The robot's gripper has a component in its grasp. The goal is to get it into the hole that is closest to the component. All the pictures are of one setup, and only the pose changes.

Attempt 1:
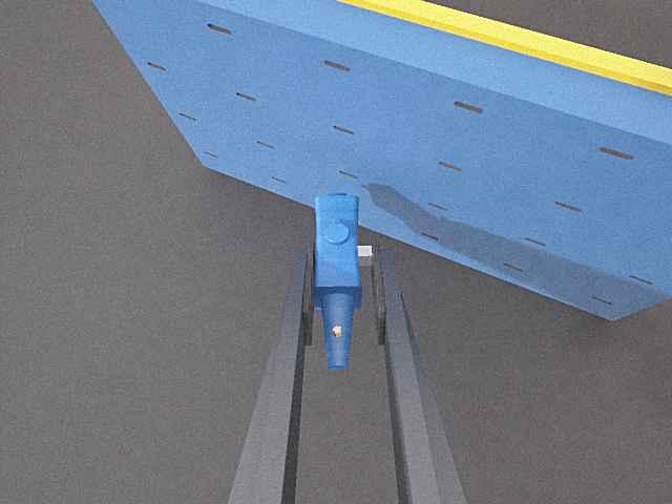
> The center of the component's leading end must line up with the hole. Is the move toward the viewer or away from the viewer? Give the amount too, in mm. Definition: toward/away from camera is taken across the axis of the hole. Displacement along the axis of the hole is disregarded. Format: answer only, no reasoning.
Away, 4.4 mm
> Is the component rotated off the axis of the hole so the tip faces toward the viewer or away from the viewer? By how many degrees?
Away, 21.7 degrees

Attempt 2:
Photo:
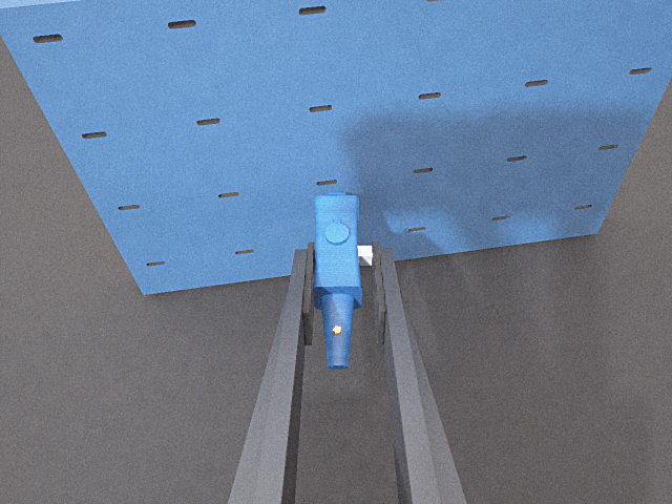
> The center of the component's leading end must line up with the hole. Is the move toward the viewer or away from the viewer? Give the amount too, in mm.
Toward, 2.2 mm
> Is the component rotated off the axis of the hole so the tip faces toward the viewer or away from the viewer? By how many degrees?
Toward, 8.9 degrees

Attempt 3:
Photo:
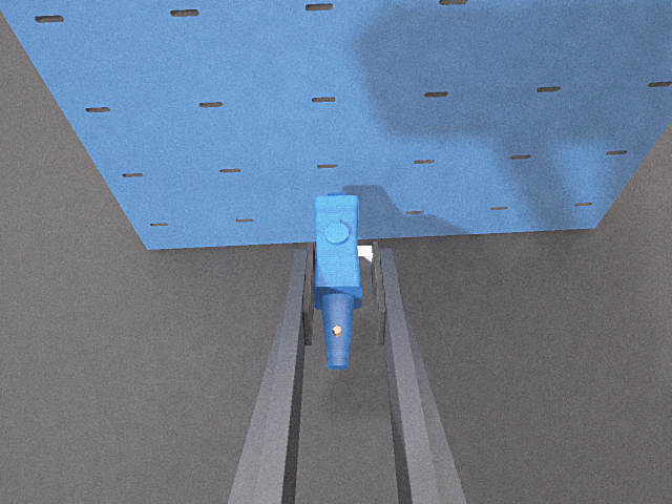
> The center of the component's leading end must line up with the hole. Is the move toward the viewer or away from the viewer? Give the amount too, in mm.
Toward, 3.3 mm
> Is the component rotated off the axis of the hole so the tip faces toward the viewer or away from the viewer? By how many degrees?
0.0 degrees
